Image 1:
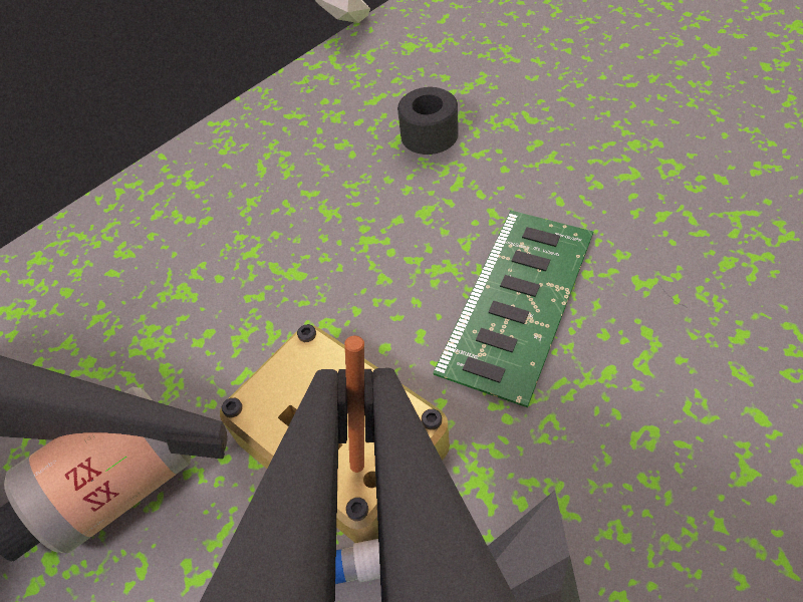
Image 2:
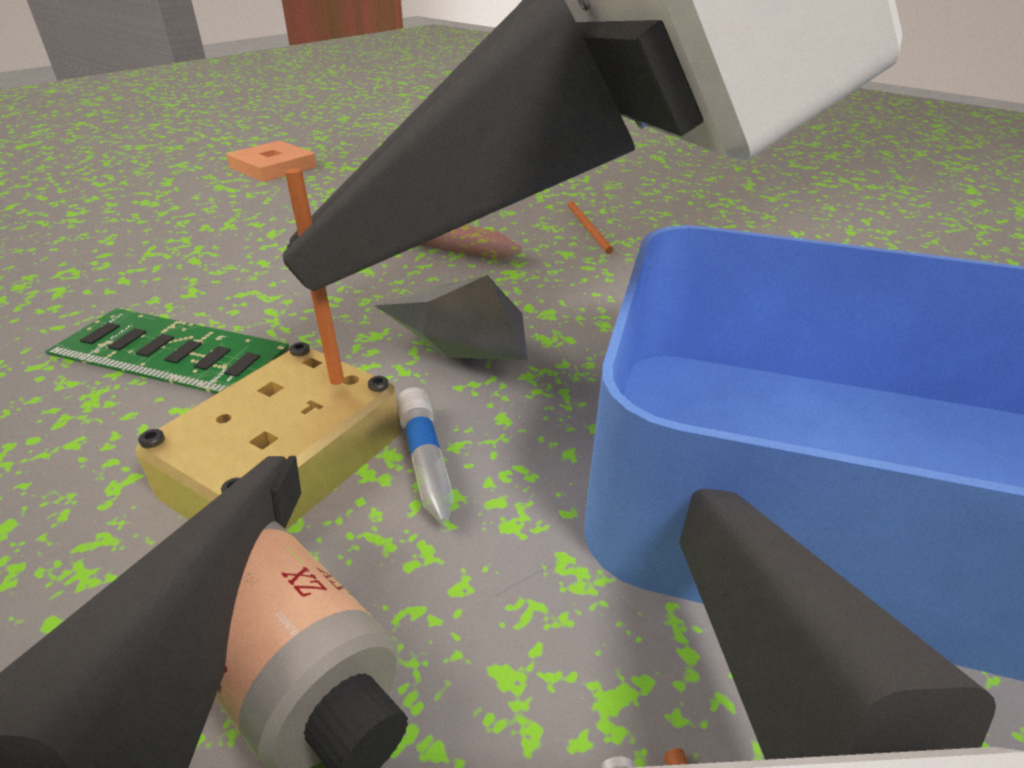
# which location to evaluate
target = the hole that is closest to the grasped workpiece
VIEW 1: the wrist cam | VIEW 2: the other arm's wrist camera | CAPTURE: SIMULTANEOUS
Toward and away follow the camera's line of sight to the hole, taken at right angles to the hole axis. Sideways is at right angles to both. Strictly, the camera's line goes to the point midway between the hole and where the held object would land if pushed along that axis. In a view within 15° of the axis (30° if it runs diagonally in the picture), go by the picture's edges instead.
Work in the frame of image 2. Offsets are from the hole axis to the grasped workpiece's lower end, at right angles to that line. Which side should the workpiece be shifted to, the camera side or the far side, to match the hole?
The far side, 3.7 mm.
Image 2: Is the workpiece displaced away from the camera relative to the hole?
No
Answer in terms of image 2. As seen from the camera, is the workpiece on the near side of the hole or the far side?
near
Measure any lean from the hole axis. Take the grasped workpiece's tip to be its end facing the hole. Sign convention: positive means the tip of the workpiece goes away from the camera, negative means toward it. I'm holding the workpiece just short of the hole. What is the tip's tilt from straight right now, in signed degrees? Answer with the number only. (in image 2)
-8
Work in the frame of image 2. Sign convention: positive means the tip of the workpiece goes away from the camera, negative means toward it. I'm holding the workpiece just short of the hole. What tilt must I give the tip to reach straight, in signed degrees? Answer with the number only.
8
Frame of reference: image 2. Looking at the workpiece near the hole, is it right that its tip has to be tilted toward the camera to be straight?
No
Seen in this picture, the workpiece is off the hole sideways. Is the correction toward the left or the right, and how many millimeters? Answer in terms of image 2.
Toward the right, 4.3 mm
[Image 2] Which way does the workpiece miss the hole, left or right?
left
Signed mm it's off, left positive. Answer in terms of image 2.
4.3 mm
